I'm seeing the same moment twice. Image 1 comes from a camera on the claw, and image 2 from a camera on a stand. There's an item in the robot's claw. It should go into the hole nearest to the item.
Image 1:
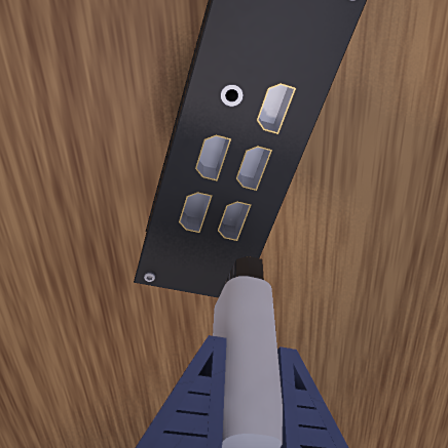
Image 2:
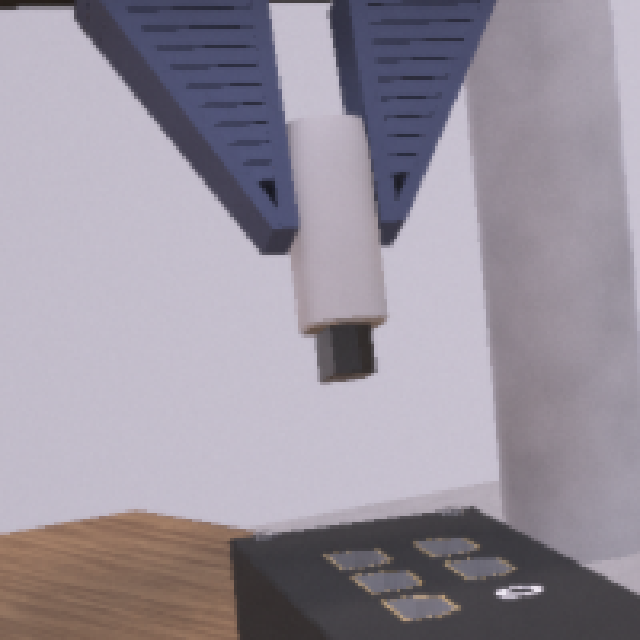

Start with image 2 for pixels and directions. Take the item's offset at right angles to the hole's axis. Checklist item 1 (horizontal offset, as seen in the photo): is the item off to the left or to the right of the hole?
Right

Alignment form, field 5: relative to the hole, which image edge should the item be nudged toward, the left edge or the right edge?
Left edge

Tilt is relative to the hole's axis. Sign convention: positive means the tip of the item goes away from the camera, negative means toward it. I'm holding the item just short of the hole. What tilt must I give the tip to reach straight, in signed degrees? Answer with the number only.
10.3

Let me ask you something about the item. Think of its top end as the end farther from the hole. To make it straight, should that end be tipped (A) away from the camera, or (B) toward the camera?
B

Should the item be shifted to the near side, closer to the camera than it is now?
No

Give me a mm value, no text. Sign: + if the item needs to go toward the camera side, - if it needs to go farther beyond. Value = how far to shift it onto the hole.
-3.5

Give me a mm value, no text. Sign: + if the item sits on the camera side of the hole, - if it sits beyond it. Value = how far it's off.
3.5
